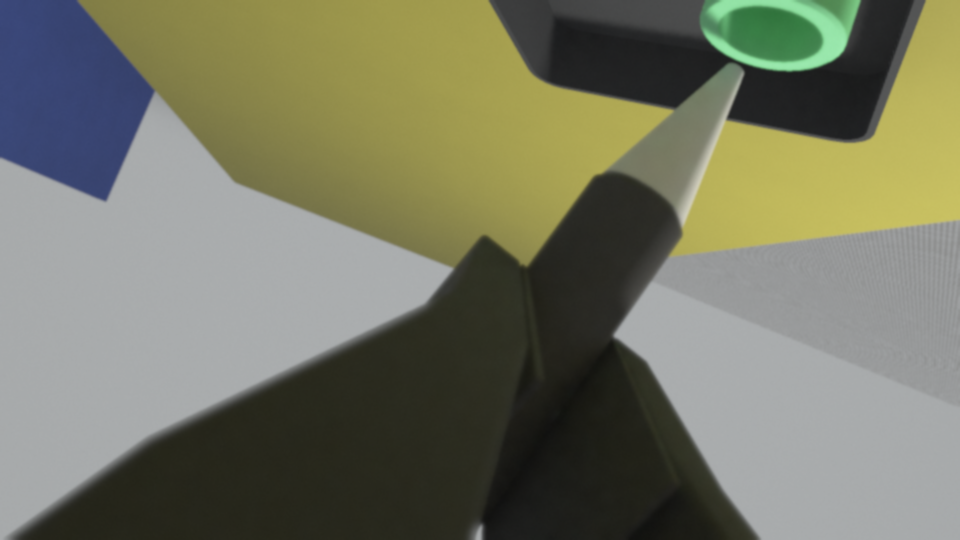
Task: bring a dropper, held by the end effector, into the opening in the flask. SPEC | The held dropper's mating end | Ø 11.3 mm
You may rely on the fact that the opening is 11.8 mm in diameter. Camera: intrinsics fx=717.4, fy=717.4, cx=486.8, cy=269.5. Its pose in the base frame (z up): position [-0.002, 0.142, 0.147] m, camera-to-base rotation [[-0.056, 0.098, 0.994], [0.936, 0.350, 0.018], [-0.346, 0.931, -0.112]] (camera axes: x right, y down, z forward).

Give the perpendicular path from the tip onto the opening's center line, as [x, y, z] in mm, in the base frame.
[-5.0, 1.2, 0.0]
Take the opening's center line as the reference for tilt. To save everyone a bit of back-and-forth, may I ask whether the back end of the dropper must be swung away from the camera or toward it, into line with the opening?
Away
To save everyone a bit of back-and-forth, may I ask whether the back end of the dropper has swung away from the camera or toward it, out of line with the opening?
Toward
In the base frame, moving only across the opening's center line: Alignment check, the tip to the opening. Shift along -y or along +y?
+y
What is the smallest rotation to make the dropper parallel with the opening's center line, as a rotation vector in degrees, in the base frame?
[-16, 2, 0]
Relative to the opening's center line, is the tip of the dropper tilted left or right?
Right
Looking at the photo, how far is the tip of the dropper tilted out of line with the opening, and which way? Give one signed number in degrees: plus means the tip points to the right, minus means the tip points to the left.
15°
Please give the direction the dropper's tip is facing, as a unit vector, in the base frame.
[0.04, 0.28, -0.96]
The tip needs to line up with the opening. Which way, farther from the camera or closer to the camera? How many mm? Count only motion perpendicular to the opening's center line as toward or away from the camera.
Closer, 4.5 mm
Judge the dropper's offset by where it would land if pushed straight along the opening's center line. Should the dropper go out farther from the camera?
No
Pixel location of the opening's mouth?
(769, 35)
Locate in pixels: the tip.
(735, 69)
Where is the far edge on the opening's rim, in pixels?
(760, 59)
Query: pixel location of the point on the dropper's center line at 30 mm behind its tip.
(595, 264)
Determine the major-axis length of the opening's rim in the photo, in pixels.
106 px
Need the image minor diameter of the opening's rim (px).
54 px
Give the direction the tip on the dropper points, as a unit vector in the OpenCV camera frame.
[0.59, -0.79, 0.15]
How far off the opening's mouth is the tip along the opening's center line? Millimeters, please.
2.8 mm
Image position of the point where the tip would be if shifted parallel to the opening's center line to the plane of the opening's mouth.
(742, 49)
